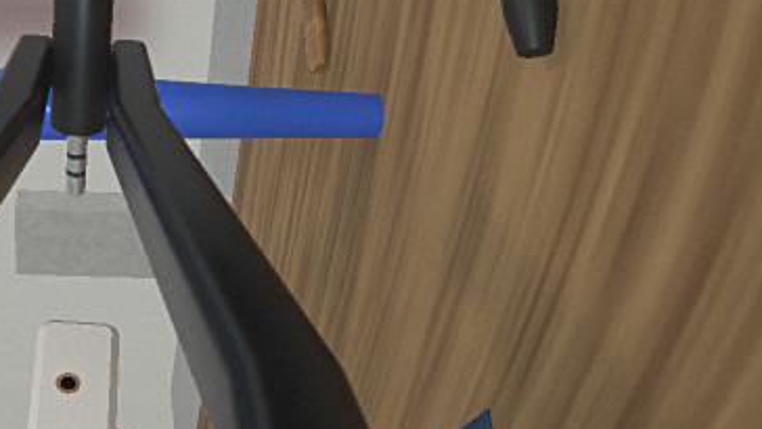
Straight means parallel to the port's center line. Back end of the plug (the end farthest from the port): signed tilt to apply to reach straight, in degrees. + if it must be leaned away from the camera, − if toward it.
-15°
